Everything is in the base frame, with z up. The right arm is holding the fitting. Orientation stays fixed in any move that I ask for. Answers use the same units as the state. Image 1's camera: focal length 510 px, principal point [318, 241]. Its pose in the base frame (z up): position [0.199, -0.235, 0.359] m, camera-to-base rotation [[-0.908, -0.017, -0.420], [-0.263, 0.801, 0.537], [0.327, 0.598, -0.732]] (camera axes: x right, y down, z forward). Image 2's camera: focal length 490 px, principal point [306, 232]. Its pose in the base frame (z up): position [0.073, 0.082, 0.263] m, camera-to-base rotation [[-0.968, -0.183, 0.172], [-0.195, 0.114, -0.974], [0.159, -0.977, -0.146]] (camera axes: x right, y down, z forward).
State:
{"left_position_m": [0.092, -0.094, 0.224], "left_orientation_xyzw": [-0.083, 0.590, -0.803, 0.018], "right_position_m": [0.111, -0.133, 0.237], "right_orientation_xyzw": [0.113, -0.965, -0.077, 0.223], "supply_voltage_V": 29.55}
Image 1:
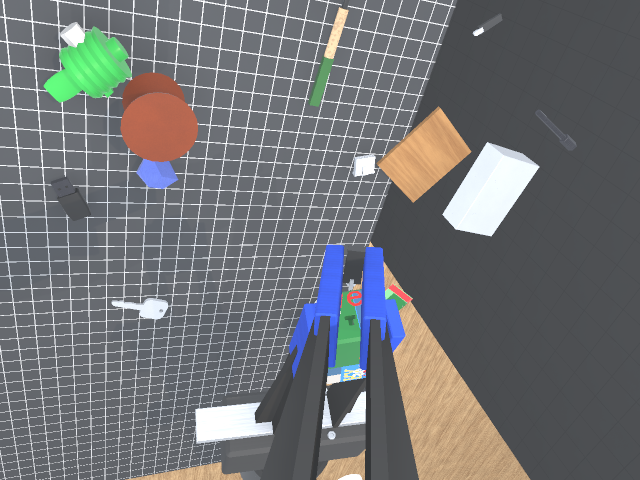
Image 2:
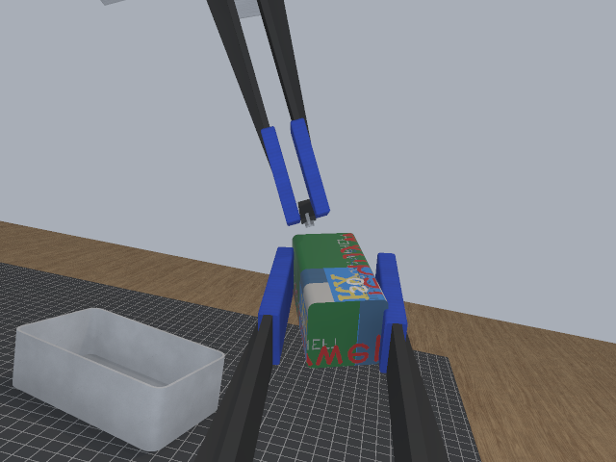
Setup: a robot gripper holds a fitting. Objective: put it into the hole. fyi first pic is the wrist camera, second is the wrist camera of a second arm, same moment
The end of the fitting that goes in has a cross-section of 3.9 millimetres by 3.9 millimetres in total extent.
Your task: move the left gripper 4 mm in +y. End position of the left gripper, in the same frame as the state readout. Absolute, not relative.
[0.092, -0.090, 0.224]
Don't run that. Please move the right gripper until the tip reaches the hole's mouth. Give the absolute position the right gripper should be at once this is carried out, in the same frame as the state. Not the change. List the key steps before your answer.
Now at [0.111, -0.133, 0.237]
Move by [-0.011, 0.025, -0.007]
x: 0.111 - 0.011 = 0.100
y: -0.133 + 0.025 = -0.108
z: 0.237 - 0.007 = 0.230
So: [0.100, -0.108, 0.230]
